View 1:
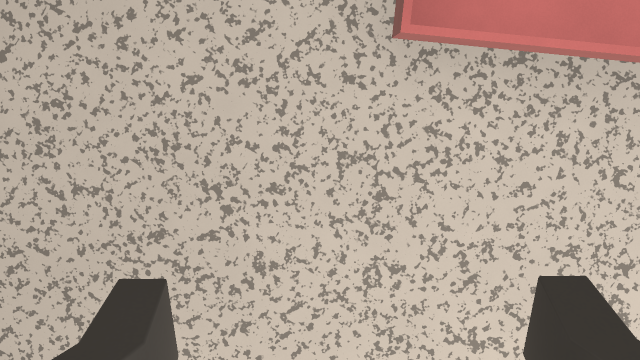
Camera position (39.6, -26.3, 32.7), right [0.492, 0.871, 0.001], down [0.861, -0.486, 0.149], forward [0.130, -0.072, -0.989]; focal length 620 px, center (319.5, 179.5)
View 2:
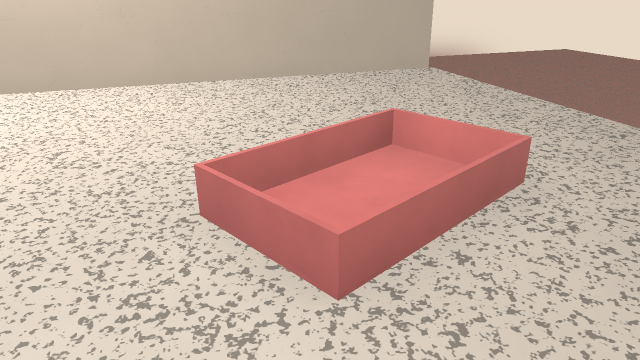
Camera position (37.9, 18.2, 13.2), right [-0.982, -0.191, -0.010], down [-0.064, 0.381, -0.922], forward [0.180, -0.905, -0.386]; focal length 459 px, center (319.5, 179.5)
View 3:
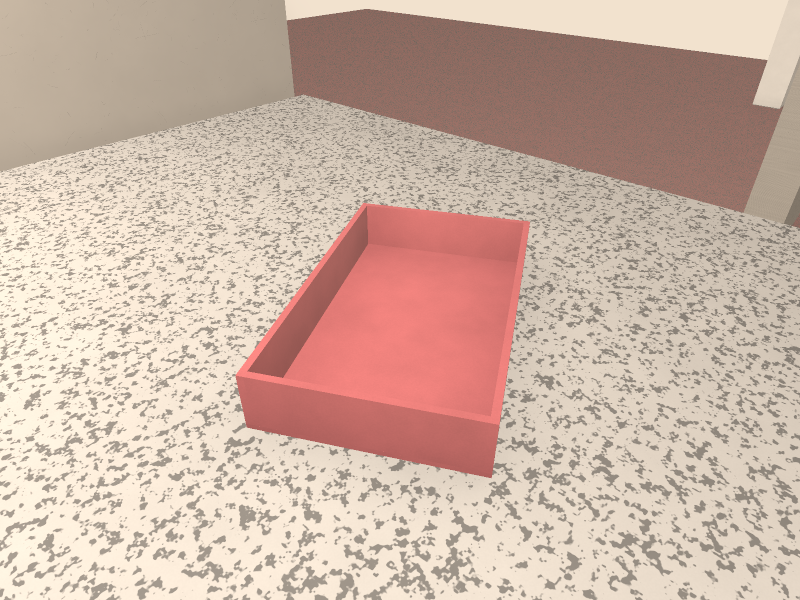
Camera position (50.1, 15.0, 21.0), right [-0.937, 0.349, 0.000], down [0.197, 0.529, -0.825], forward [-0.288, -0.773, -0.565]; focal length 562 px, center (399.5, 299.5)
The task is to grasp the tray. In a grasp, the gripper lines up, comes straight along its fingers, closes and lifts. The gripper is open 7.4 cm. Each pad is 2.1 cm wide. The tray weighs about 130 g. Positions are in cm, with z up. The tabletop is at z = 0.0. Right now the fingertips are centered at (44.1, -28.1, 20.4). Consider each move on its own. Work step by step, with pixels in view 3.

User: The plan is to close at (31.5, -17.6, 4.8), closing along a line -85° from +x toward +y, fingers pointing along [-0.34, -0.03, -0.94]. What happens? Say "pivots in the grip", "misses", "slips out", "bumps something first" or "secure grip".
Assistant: Open fingertips: (458, 175) and (515, 214)
Their height above the table: 4.8 cm
Way in: clear.
Between the pads: nothing. They close 1.0 cm short of it.
Answer: misses

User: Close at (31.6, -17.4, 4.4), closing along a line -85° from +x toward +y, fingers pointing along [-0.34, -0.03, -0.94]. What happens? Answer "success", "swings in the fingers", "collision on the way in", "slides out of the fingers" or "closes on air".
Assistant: Open fingertips: (458, 181) and (515, 220)
Their height above the table: 4.4 cm
Way in: clear.
Between the pads: nothing. They close 0.7 cm short of it.
Answer: closes on air
